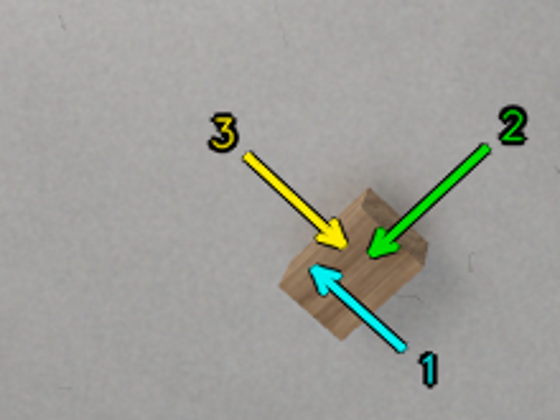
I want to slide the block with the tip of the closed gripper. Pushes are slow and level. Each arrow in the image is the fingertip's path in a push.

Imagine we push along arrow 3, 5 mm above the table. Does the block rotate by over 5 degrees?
No.
